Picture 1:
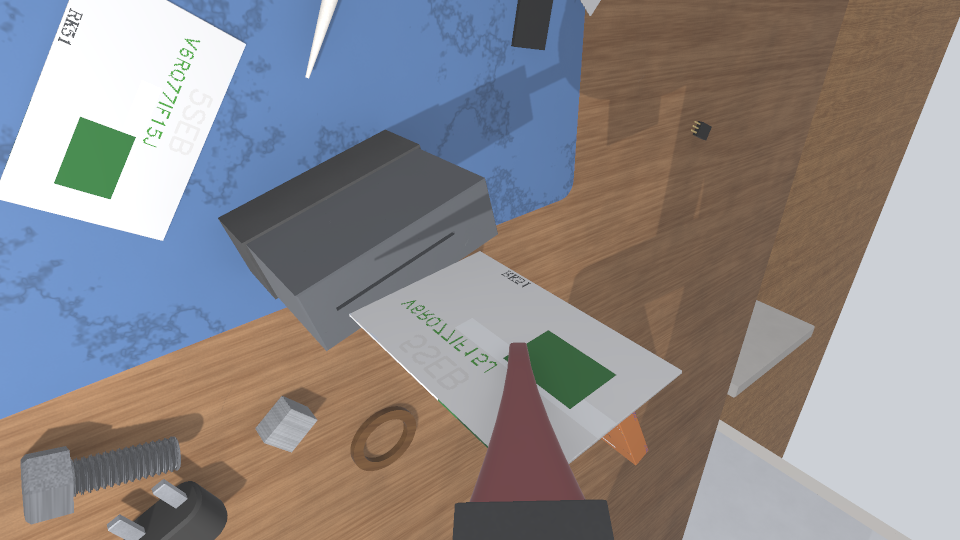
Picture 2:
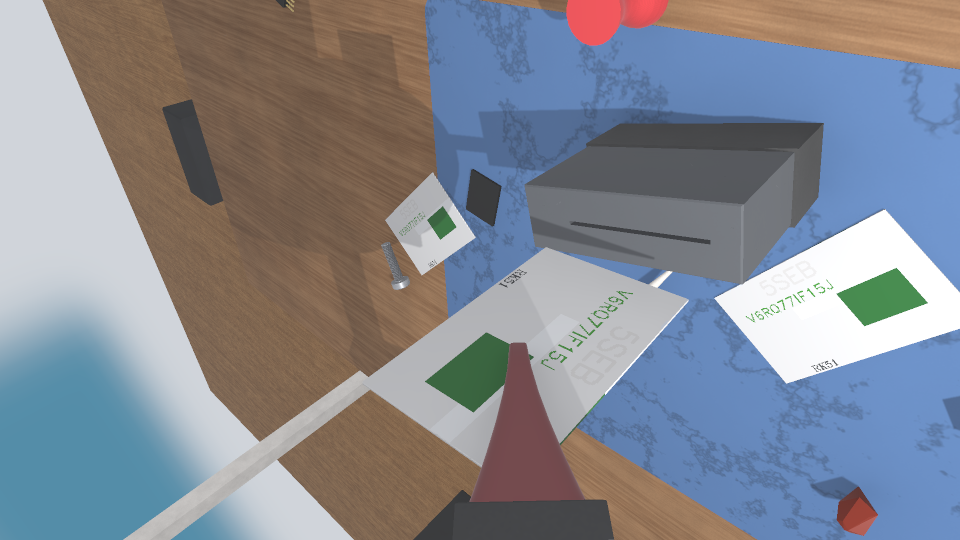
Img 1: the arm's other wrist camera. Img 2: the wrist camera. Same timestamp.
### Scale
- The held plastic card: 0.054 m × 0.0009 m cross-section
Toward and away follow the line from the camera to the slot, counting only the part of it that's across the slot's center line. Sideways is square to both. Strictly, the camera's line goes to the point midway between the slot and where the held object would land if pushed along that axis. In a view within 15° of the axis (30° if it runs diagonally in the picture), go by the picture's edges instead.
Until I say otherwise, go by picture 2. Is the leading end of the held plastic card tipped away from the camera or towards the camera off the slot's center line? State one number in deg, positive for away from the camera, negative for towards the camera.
0
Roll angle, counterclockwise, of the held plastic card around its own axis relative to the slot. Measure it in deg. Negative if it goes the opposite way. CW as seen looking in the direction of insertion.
-10
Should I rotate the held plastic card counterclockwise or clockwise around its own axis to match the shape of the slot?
Counterclockwise
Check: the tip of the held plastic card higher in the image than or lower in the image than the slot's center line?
Lower
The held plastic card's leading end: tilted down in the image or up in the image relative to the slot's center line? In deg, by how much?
0°
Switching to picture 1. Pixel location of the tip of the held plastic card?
(418, 281)
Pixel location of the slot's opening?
(398, 269)
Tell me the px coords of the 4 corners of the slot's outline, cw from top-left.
(337, 306), (452, 231), (453, 234), (339, 310)
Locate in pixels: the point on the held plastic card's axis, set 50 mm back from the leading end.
(515, 352)
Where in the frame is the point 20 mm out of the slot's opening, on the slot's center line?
(428, 291)
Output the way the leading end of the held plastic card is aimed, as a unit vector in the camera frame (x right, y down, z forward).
[-0.63, -0.39, 0.67]
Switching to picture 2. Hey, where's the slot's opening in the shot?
(633, 231)
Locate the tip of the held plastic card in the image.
(611, 271)
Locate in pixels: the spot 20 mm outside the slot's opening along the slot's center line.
(604, 256)
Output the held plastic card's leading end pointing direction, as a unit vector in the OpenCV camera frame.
[0.66, -0.46, 0.60]
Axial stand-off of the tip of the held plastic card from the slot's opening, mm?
19.5 mm
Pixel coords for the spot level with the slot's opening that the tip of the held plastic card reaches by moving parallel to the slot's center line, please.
(639, 247)
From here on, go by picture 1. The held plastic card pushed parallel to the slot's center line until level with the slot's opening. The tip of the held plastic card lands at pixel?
(389, 259)
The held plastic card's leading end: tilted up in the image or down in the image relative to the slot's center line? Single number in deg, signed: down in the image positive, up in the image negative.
0
